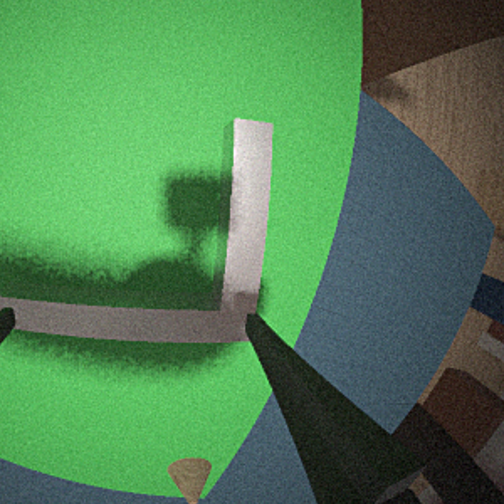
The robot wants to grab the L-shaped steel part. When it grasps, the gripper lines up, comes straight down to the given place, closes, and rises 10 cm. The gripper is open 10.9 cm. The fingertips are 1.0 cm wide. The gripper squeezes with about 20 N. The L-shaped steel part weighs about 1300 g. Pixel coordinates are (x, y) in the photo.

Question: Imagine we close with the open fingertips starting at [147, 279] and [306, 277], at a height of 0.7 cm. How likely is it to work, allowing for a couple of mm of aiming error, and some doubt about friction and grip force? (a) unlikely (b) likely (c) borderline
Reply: c
